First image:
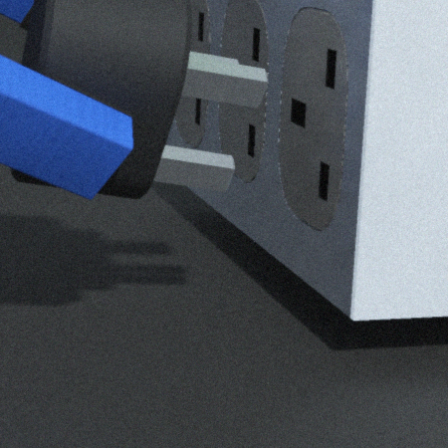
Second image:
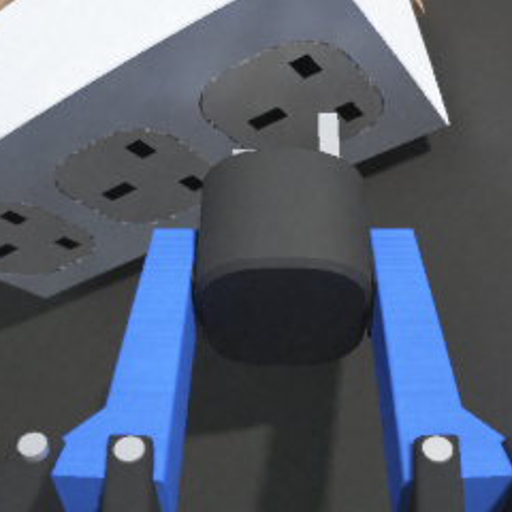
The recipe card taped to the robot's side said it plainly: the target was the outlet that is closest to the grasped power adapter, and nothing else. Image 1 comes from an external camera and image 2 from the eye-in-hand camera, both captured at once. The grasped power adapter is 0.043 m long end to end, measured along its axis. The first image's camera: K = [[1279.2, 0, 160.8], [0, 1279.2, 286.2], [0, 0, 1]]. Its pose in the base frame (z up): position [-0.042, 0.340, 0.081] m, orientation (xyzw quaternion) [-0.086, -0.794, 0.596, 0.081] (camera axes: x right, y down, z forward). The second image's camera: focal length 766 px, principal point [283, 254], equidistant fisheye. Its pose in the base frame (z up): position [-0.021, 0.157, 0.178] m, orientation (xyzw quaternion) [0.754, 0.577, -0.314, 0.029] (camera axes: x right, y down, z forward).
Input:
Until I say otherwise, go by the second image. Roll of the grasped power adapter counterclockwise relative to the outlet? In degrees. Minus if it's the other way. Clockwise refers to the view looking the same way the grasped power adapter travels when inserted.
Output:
-31.2
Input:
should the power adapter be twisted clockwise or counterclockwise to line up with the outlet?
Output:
counterclockwise
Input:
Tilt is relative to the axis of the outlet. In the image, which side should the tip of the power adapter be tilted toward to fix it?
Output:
Left
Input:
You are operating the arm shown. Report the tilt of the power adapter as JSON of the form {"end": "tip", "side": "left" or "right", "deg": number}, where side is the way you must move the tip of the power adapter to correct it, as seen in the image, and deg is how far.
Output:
{"end": "tip", "side": "left", "deg": 7.2}
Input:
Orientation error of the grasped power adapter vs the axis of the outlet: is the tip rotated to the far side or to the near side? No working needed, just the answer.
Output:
Far side
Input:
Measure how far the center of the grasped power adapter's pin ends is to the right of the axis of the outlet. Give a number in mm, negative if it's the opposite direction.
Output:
-4.3
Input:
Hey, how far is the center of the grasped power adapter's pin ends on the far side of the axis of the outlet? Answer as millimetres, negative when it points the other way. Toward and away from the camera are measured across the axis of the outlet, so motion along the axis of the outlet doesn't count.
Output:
-1.1
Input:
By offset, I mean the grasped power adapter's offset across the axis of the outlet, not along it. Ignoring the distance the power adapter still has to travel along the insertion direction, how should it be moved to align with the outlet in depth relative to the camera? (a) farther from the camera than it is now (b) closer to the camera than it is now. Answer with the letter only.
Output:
a
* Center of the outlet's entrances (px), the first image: [310, 118]
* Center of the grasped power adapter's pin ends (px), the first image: [241, 102]
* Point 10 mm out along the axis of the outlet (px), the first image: [263, 118]
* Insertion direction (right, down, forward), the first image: [0.97, -0.04, 0.23]
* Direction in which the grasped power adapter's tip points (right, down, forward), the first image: [0.97, 0.13, 0.21]
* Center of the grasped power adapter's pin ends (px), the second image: [283, 153]
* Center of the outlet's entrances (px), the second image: [294, 106]
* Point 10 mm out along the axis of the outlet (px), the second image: [300, 140]
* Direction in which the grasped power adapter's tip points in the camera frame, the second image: [0.00, -0.85, 0.53]
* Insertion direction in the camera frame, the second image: [-0.14, -0.89, 0.44]
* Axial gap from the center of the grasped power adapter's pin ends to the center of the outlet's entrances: 13.5 mm
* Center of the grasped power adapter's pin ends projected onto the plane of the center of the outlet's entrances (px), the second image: [275, 106]
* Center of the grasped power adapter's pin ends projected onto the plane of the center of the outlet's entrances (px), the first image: [305, 102]
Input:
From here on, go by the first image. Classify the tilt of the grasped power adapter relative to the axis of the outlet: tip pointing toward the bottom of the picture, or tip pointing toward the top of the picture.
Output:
Down
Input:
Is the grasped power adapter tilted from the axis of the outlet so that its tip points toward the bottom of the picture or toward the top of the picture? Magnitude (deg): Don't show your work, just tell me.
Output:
Down, 9.5°
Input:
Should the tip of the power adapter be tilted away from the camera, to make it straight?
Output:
Yes
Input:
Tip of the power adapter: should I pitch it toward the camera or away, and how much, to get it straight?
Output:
Away, 2.4°
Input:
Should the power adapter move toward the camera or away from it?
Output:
toward
